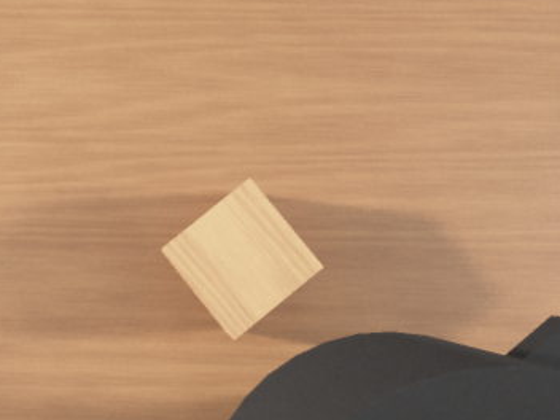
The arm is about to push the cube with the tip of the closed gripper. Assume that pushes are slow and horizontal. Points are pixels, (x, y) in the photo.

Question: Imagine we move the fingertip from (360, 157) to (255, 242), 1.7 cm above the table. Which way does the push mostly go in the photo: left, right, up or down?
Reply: left

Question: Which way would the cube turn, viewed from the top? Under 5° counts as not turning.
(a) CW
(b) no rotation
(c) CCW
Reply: b
